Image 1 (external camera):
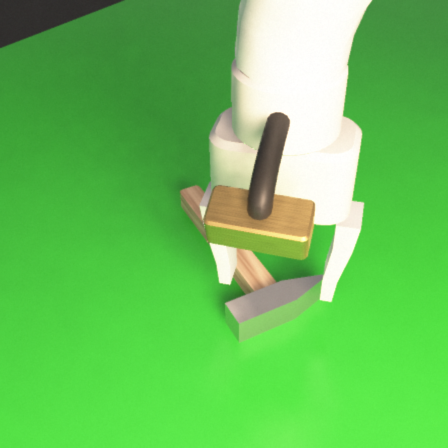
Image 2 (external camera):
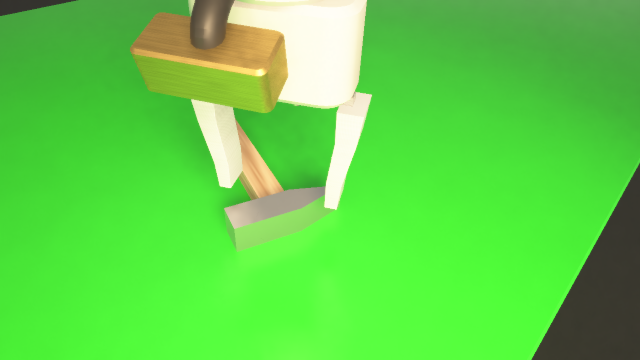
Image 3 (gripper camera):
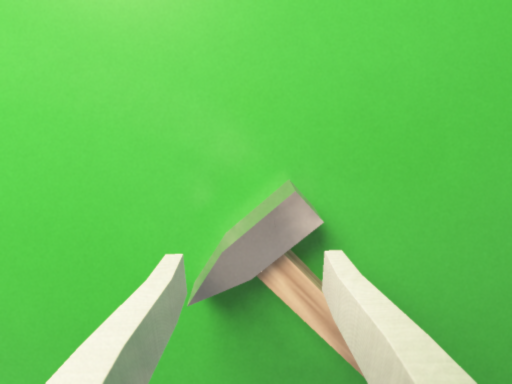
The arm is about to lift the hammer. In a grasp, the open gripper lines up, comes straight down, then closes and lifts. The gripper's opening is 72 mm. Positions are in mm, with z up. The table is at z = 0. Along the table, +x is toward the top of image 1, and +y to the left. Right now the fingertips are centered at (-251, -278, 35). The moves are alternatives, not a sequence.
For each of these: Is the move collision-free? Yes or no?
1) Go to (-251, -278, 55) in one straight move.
Yes
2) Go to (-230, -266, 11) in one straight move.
No
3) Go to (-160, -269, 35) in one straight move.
Yes
